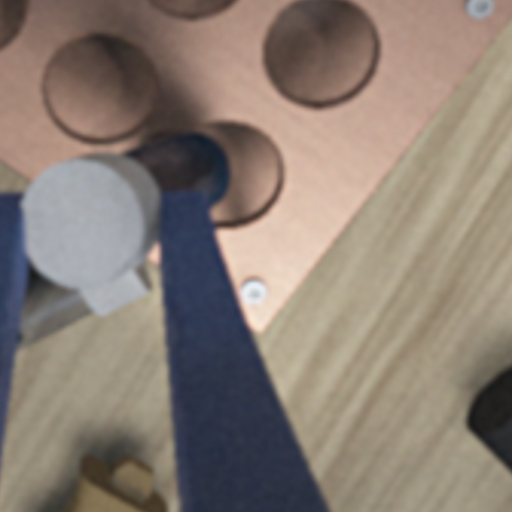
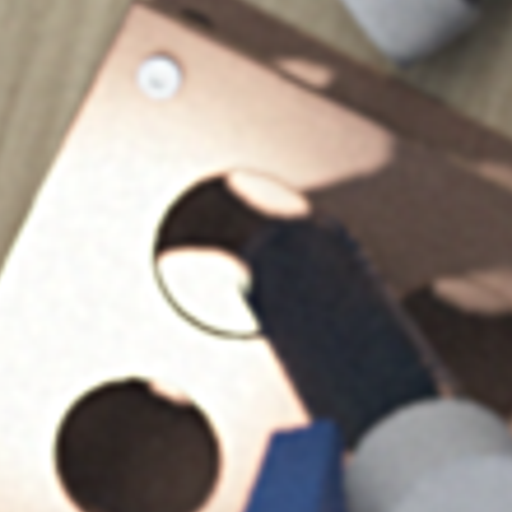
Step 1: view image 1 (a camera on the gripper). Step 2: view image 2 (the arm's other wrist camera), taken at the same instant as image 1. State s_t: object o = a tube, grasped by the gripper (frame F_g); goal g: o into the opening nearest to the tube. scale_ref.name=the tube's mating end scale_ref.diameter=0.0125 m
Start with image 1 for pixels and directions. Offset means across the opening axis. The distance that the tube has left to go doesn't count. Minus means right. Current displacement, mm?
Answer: 5.1 mm

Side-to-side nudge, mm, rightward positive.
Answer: 5.1 mm

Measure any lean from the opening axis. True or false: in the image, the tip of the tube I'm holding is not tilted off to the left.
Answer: True

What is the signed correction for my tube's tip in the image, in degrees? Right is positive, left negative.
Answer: -14.3°

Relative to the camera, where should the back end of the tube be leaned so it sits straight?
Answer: Away from the camera

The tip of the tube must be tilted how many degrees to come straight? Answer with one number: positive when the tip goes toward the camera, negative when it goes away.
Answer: +14.5°

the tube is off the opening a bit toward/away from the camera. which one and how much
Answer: toward, 2.3 mm

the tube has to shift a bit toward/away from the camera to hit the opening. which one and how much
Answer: away, 2.3 mm

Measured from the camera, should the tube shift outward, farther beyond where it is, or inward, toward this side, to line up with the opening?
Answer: Outward
